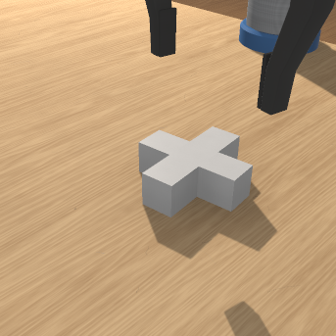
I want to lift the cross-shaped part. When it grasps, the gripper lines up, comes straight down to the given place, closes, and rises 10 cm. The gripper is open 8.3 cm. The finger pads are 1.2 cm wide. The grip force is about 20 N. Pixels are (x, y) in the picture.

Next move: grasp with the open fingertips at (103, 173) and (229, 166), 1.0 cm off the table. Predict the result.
It's held firmly, and lifts cleanly.
